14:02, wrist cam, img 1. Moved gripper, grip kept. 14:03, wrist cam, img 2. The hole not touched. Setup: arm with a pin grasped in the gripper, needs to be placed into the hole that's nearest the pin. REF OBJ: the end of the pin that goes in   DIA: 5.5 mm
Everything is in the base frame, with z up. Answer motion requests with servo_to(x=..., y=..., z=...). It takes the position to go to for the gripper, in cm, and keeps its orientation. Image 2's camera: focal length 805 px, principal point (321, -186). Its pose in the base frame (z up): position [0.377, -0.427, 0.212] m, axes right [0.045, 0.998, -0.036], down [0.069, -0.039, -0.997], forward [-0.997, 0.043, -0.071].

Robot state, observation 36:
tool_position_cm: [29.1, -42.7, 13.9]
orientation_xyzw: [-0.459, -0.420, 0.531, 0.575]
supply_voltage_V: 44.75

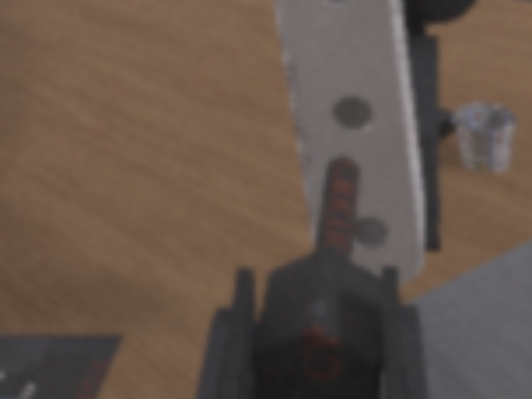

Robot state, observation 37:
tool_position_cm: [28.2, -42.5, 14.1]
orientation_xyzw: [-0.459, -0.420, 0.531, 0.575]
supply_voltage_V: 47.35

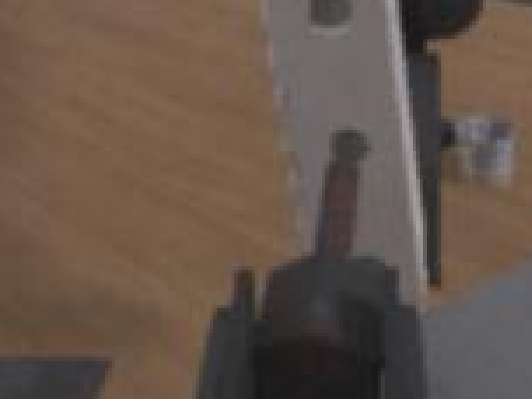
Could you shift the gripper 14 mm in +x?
servo_to(x=29.6, y=-42.5, z=14.1)
